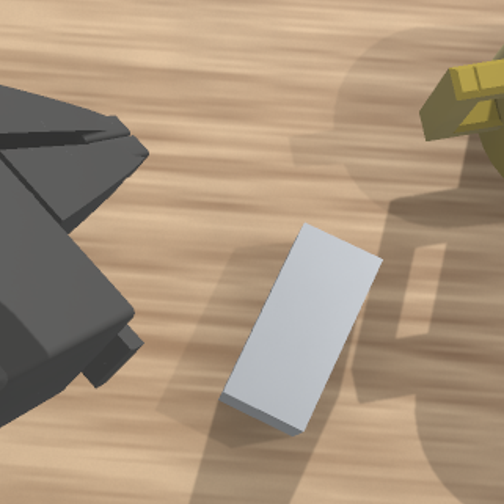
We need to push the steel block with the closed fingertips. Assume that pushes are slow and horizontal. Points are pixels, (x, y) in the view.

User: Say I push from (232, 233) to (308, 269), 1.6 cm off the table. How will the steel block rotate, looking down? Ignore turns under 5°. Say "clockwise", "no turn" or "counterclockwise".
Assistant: clockwise
